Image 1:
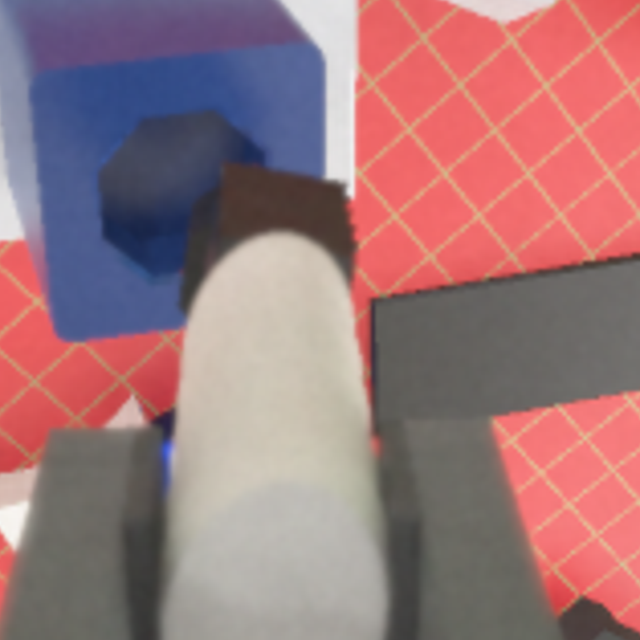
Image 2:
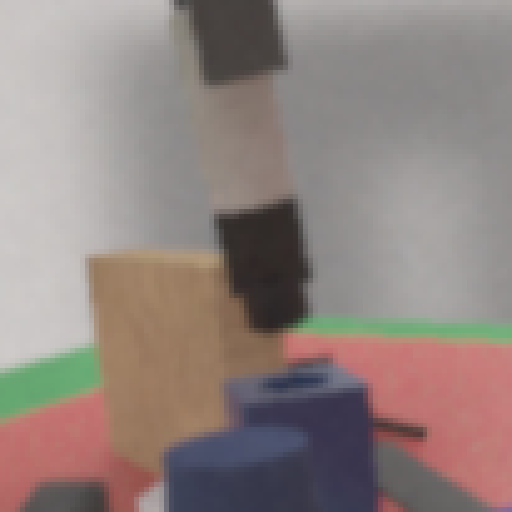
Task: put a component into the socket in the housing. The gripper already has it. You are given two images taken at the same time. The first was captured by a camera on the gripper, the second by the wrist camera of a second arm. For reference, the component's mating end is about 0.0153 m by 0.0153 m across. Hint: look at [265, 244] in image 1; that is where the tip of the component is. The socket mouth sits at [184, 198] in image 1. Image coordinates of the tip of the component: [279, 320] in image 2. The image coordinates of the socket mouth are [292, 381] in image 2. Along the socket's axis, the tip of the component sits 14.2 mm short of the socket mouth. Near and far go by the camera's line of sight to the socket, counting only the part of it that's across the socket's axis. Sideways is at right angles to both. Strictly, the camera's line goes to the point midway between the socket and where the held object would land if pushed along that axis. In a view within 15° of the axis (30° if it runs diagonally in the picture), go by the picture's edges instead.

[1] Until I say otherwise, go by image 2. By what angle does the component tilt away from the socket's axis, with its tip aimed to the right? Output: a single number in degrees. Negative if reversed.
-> 6
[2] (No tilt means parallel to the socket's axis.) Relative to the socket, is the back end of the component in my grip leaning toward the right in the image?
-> No
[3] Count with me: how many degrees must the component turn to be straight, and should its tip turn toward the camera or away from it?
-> 15 degrees, toward the camera.
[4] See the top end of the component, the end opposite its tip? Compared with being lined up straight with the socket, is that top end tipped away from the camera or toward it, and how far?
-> Toward the camera, 15 degrees.
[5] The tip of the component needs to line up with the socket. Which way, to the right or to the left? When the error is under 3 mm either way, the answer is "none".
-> none
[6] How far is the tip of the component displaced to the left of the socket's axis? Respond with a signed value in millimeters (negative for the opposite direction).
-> 2
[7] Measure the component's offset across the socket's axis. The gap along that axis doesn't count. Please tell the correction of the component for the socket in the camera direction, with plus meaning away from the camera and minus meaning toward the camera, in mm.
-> -5 mm
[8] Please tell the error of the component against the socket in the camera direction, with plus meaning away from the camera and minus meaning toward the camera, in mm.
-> +5 mm
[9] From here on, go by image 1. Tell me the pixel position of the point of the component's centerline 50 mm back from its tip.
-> [269, 446]
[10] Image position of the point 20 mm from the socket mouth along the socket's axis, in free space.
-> [227, 282]
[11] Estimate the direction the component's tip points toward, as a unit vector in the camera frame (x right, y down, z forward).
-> [0.02, -0.46, 0.89]
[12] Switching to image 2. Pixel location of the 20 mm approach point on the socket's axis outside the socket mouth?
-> [284, 298]
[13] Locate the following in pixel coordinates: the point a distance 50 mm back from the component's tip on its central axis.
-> [236, 119]
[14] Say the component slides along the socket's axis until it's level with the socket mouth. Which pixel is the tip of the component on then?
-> [285, 378]
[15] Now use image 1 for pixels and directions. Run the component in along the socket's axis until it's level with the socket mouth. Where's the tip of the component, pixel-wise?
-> [232, 187]
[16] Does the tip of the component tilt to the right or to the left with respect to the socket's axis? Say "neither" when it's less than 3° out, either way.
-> Right
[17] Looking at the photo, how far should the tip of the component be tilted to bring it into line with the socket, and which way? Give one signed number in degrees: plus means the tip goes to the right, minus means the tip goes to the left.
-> -8°
